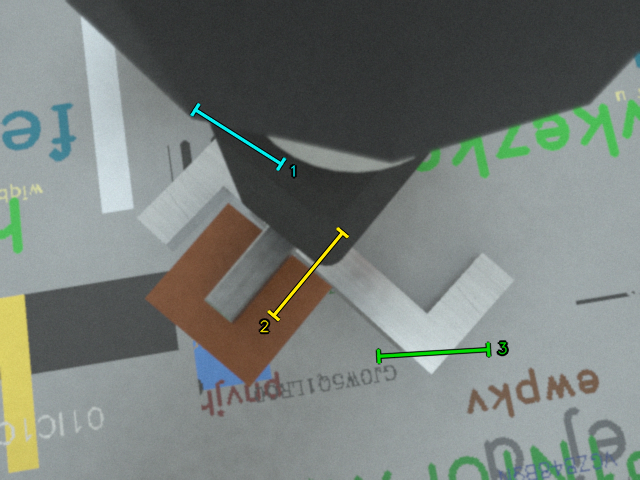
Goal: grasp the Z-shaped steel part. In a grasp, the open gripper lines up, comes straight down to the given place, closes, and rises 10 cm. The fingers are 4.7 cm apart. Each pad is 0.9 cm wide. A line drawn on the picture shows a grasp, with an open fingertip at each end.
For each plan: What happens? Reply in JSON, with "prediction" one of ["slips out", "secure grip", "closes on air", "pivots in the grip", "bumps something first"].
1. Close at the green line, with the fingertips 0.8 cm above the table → {"prediction": "slips out"}
